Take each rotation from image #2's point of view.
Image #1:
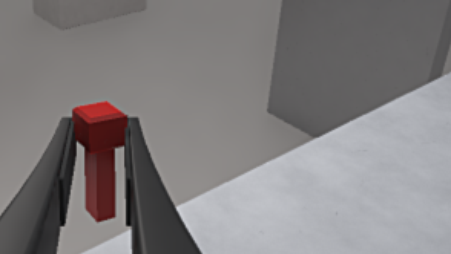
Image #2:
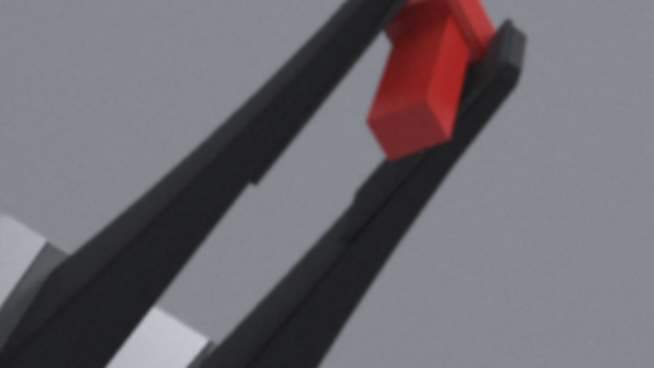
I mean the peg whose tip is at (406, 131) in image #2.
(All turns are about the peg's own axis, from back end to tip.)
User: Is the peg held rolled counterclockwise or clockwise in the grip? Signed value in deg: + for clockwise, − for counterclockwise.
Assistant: 28
